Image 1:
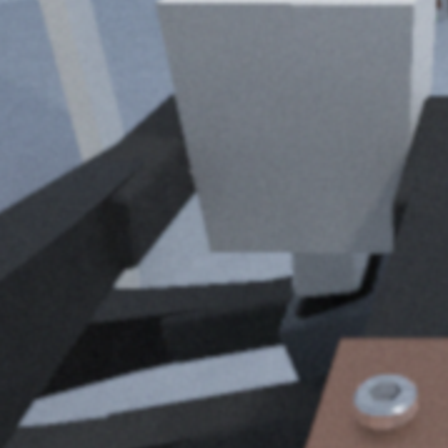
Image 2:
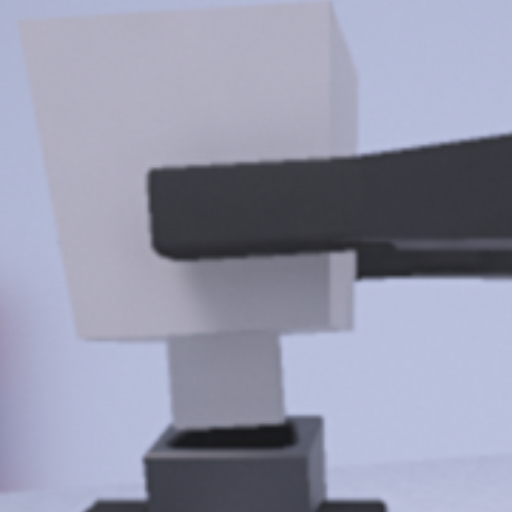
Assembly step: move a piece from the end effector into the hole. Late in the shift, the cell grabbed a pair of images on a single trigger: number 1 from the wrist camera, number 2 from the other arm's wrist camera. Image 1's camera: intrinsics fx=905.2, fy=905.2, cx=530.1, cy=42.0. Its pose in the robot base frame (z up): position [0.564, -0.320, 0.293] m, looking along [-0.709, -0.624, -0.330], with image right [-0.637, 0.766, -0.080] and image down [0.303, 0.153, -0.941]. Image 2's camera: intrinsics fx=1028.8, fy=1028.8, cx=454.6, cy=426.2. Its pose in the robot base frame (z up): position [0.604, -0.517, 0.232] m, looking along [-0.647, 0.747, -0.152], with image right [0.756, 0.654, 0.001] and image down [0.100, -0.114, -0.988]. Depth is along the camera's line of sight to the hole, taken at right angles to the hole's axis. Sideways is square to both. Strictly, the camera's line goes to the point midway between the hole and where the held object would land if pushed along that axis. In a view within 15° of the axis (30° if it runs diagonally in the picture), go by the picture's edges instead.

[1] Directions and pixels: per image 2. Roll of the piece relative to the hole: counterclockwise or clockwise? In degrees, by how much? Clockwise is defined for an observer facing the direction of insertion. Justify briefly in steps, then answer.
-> Across its leading end, its midline runs from (184, 426) to (286, 420)
Matched to the hole, that would run from (184, 426) to (286, 420)
So it's rolled about 0°
=> 0°
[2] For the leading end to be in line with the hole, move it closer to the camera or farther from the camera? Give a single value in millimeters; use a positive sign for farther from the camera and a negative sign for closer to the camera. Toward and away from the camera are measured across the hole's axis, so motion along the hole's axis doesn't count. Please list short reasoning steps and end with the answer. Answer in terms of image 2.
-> Image 2: leading end at (235, 423), hole at (237, 433)
Image 1: leading end at (333, 272), hole at (341, 279)
Let g be the gap along the axis, d the offset away from image 2's camera, and s the offset to the right in image 2
s ≈ -0.2 mm
In image 2 it looks 1.3 mm out along the axis: 0.95 g + 0.32 d = 1.3
In image 1 it looks -0.7 mm across the axis (right is positive): 0.99 d - 0.14 s = -0.7
Solving: g = 1.6 mm, d = -0.7 mm
=> 0.7
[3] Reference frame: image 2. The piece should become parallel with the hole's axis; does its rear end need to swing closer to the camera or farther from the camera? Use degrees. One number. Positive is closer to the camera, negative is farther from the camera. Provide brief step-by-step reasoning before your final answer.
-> If it were straight, the piece would be seen about 72° from end-on
It's seen about 87° from end-on
Its rear end leans 87 - 72 = 15° farther from the camera, so its leading end points closer to the camera
=> 15
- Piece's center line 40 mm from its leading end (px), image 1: (319, 37)
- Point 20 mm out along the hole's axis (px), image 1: (301, 174)
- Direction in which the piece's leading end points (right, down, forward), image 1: [0.00, 0.96, 0.27]
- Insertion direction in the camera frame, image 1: [0.25, 0.91, 0.32]
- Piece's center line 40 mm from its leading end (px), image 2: (213, 126)
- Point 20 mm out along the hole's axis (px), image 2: (227, 289)
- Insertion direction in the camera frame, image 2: [0.00, 0.95, 0.32]
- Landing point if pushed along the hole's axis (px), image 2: (236, 435)
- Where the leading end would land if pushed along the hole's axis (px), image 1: (337, 280)
